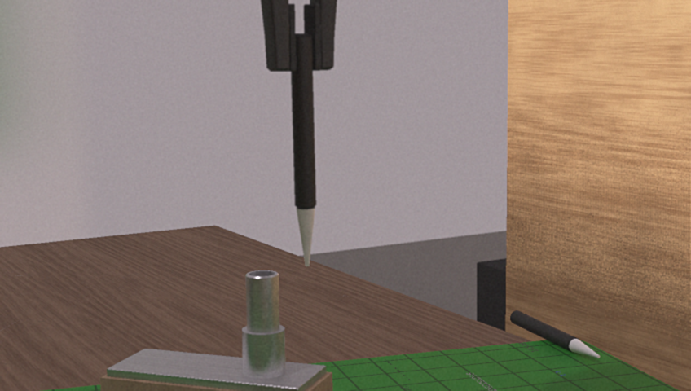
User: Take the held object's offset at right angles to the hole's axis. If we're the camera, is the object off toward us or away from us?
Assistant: toward us

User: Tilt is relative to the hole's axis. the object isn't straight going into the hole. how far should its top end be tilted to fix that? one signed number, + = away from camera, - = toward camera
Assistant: +2°

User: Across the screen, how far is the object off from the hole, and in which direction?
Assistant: 17.2 mm to the right

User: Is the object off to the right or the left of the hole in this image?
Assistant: The right
